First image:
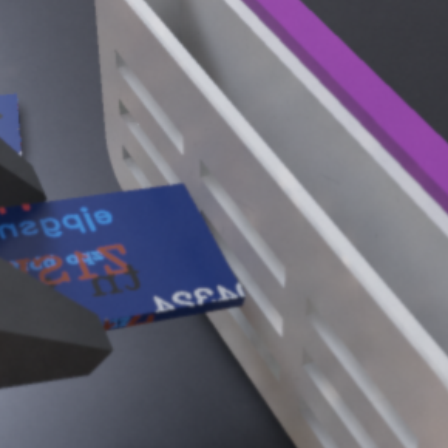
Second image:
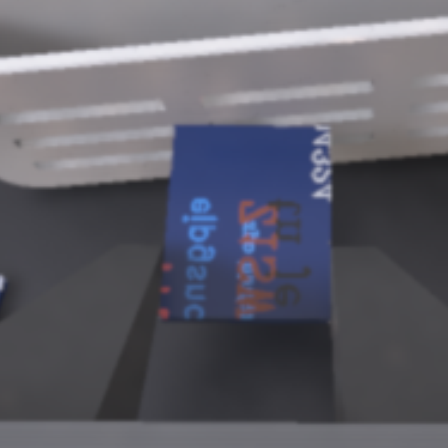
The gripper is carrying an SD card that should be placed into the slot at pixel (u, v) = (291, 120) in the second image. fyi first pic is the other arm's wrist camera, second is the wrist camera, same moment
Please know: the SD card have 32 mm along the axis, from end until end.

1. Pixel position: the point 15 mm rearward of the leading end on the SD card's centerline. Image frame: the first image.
(113, 257)

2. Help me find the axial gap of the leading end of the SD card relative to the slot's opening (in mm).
1 mm

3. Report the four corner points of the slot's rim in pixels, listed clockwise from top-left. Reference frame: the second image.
(209, 122), (372, 108), (372, 117), (212, 131)

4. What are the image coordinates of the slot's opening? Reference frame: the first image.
(239, 270)

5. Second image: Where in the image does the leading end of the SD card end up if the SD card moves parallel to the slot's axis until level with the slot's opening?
(251, 121)

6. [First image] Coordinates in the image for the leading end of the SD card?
(213, 241)

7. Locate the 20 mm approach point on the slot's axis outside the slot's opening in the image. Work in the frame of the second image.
(299, 241)

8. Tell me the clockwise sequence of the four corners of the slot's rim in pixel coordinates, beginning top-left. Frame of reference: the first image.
(200, 208), (282, 319), (281, 337), (200, 226)

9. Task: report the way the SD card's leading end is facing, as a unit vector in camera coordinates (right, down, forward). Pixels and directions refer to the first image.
[0.92, -0.16, 0.36]

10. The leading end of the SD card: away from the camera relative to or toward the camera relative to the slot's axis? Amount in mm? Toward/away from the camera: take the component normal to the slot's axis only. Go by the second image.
0 mm

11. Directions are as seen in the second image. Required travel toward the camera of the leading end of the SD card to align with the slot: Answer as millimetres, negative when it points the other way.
0

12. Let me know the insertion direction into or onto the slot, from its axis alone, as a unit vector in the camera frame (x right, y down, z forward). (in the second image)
[-0.07, -0.95, 0.31]

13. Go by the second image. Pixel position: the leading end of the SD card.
(252, 127)

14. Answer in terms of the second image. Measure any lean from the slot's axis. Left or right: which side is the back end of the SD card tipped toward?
Left

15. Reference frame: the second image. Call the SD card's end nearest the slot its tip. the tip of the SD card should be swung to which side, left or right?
left

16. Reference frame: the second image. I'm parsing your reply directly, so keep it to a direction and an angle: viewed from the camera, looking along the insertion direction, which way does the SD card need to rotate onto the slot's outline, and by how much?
counterclockwise 4°

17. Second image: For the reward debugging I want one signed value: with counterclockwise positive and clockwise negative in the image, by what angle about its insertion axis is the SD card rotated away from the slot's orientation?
-4°

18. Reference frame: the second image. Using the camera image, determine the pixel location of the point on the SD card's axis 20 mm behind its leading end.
(248, 243)

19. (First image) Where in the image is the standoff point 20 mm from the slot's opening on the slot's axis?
(107, 314)

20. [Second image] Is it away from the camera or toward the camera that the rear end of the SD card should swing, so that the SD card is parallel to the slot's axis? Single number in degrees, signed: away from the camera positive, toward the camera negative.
8

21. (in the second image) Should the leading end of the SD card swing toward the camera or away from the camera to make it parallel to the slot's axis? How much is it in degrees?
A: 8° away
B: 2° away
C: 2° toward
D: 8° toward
D

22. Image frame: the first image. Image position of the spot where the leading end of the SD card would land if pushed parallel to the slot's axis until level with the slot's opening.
(220, 239)

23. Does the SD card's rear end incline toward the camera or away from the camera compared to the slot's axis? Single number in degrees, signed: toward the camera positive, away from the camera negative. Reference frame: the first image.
3

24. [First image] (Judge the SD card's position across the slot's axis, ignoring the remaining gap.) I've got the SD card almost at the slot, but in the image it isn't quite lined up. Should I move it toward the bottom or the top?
bottom

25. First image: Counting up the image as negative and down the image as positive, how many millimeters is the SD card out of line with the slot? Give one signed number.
-5 mm
